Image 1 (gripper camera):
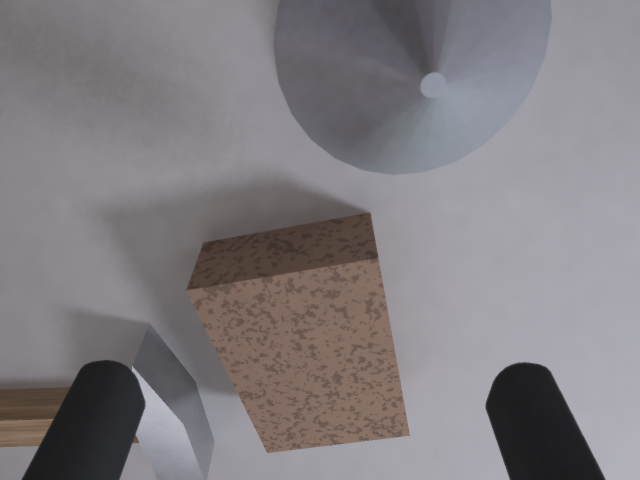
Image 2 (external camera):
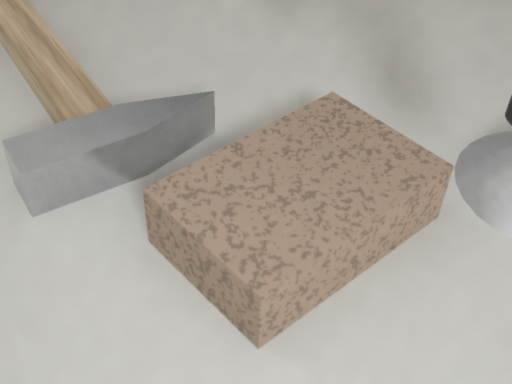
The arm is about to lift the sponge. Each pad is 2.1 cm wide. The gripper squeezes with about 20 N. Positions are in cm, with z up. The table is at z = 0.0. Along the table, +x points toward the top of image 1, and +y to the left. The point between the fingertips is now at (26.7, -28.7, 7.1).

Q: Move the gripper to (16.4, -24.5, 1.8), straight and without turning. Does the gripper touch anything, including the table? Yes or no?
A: Yes
